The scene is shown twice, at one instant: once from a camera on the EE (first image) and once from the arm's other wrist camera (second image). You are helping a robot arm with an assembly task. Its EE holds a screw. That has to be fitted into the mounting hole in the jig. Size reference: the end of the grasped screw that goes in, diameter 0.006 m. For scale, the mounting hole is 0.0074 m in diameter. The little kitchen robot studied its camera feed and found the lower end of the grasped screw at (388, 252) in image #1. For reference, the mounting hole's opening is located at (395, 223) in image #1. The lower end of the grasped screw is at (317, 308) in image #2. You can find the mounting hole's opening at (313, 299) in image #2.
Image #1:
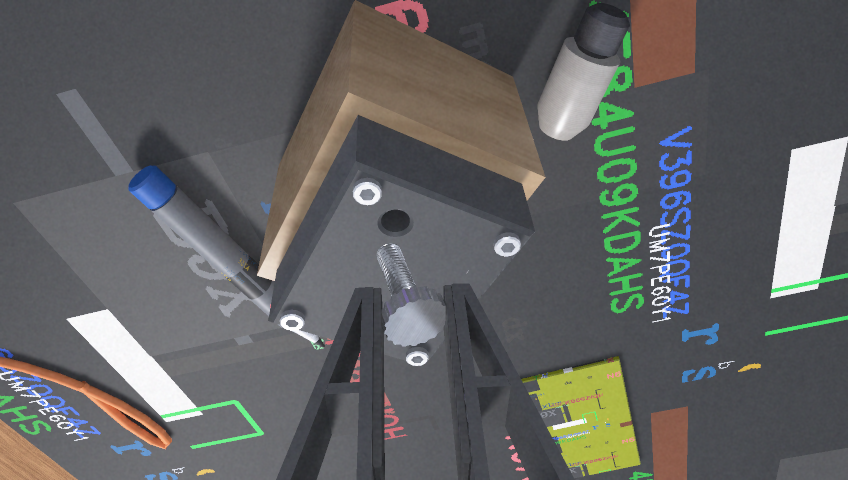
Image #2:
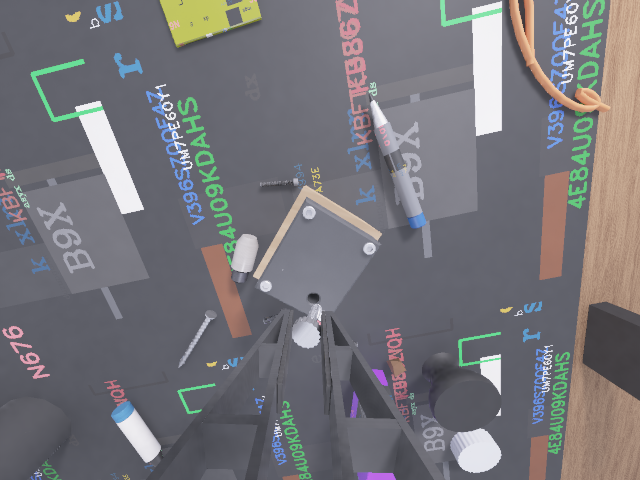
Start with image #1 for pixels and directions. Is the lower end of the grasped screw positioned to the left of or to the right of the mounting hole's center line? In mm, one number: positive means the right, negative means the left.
-2.0
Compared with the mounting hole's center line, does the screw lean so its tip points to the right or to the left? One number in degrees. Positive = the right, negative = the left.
-14.5
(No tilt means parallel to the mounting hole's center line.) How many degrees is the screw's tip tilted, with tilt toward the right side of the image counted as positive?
-14.5°
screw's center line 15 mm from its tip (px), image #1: (405, 295)
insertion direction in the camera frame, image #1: [-0.05, -0.66, 0.75]
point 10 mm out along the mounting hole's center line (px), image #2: (313, 307)
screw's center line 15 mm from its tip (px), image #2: (310, 324)
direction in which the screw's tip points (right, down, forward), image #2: [0.24, -0.24, 0.94]
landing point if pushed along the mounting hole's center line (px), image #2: (316, 299)
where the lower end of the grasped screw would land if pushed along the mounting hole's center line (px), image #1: (387, 223)
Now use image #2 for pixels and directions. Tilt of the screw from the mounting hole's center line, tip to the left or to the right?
right
